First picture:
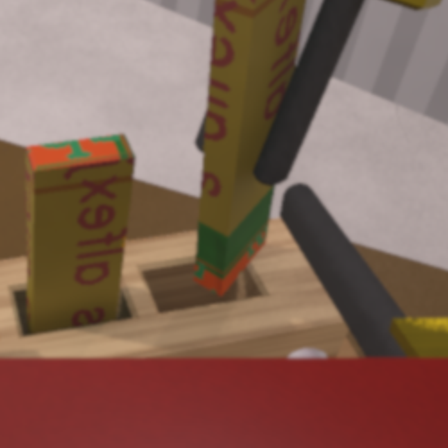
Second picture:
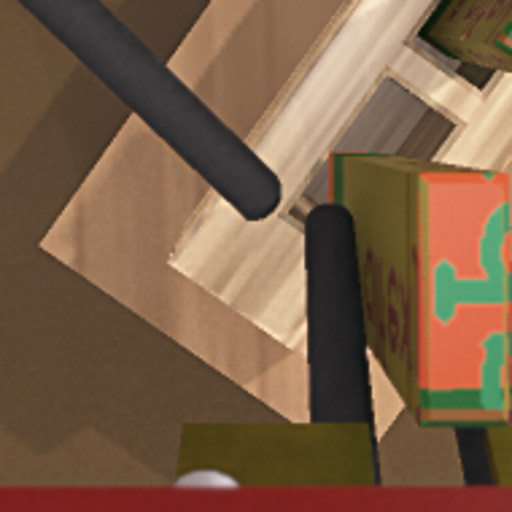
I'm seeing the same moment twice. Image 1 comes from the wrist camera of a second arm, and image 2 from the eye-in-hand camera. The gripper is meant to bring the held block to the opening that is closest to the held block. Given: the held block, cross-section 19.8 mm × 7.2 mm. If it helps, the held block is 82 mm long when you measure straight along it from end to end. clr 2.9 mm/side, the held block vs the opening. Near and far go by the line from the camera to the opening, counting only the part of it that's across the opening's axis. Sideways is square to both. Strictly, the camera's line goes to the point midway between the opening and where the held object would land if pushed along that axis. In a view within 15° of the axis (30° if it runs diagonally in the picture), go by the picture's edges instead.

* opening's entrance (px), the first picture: [201, 280]
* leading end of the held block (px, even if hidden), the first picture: [230, 263]
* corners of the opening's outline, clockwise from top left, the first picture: [141, 267], [240, 251], [264, 293], [159, 310]
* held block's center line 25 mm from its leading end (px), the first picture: [239, 190]
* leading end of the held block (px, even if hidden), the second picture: [353, 219]
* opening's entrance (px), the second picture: [372, 170]
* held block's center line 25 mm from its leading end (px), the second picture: [374, 235]
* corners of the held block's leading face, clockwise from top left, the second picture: [333, 157], [372, 157], [373, 281], [333, 282]
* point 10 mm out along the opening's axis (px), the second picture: [377, 179]
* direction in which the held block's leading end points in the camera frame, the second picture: [-0.05, 0.02, 1.00]
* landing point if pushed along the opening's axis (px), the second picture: [352, 216]
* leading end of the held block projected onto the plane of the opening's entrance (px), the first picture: [228, 269]
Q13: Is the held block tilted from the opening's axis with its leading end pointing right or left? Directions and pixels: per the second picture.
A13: left
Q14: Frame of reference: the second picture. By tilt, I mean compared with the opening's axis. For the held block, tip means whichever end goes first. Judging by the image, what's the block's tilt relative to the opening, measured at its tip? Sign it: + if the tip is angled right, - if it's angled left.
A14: -2.9°
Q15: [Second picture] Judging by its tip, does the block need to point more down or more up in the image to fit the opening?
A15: up
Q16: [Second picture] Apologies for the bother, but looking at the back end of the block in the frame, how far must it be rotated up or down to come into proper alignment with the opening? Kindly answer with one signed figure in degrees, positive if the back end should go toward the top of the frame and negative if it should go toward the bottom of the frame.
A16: -5.4°
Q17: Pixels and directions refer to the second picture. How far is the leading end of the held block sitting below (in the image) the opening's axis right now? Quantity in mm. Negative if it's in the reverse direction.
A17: 7
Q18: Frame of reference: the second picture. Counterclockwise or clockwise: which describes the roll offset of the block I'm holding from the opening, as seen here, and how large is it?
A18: Counterclockwise, 35.5°.
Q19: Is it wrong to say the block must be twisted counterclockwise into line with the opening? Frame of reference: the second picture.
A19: Yes
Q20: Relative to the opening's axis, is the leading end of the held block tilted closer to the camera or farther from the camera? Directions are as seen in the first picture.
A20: farther
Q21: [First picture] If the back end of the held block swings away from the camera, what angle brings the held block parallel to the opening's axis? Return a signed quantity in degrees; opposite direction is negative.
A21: 3.9
